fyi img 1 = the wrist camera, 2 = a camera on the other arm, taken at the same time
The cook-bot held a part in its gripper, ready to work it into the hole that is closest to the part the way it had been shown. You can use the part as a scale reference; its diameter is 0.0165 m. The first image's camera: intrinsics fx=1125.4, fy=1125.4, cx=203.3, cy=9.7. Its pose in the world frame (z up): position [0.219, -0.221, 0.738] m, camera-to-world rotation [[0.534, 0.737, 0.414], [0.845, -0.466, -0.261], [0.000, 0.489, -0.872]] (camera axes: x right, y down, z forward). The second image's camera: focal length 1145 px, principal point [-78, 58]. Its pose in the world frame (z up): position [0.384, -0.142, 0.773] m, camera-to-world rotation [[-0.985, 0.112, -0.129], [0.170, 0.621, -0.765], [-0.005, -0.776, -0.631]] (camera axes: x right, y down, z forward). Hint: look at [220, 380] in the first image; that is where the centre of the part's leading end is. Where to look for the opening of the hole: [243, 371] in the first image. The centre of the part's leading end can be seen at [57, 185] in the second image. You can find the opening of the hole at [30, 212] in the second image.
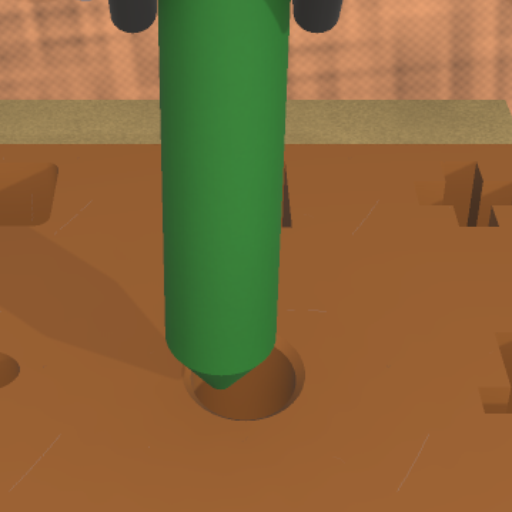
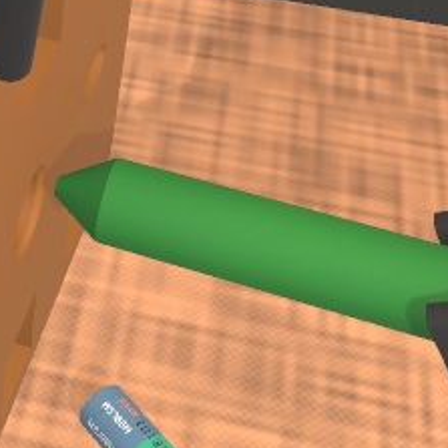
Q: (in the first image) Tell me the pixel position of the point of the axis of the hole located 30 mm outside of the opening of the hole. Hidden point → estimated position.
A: [246, 223]
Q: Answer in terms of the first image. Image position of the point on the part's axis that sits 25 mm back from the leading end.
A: [221, 254]
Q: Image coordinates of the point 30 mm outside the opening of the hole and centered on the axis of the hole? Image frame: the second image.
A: [185, 257]
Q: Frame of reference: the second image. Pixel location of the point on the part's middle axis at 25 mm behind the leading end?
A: [187, 222]
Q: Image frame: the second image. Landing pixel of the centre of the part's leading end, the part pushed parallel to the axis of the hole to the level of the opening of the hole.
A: [38, 180]
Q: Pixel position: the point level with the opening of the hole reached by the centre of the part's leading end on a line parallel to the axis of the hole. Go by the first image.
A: [220, 397]
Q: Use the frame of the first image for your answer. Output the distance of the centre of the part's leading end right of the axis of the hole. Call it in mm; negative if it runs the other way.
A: -3.6
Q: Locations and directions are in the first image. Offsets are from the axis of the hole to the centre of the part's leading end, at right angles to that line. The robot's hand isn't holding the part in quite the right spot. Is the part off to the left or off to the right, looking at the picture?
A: It's off to the left.
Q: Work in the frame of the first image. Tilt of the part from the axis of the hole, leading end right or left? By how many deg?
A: 0°
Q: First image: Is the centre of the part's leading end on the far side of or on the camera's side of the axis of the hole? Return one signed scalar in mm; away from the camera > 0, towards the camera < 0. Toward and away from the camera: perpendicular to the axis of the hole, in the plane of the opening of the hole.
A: -5.4
